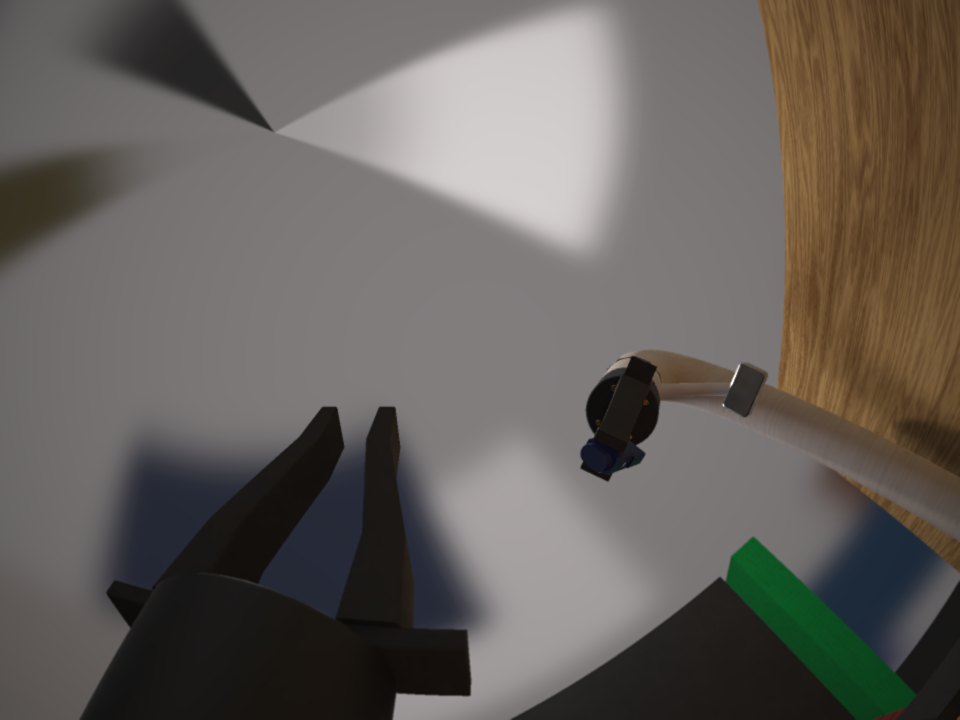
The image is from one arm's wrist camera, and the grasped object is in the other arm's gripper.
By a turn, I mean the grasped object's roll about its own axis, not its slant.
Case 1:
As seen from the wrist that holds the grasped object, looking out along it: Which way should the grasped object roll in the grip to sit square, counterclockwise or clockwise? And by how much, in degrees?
6 degrees clockwise
